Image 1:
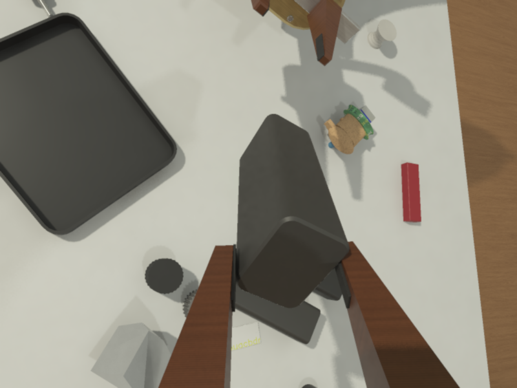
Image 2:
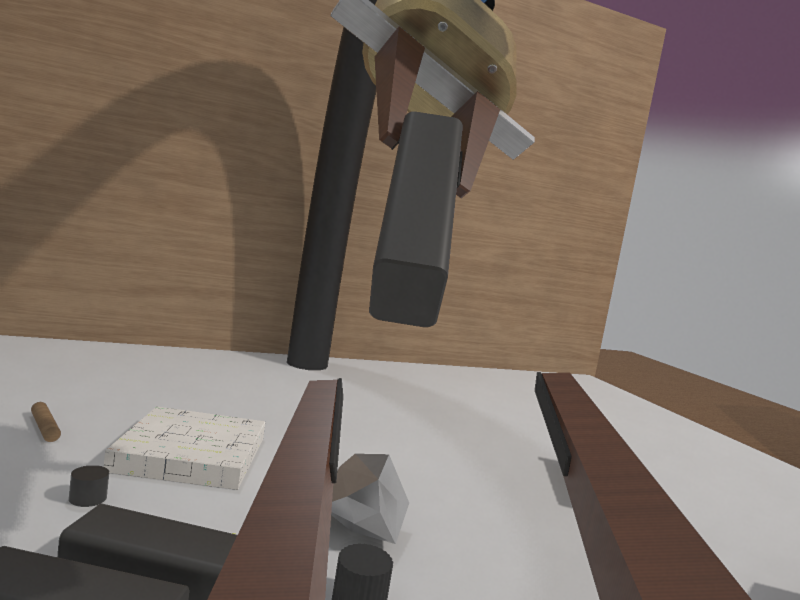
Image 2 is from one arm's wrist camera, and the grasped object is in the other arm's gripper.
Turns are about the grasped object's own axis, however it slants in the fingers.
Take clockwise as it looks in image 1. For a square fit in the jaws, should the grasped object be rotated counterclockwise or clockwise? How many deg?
counterclockwise, 32°
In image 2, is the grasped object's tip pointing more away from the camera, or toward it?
toward
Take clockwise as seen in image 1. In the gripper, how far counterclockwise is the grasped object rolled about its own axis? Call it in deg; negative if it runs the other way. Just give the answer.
-32
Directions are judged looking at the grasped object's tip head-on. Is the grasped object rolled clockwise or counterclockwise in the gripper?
counterclockwise
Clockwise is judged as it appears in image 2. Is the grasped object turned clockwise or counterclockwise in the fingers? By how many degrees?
counterclockwise, 32°
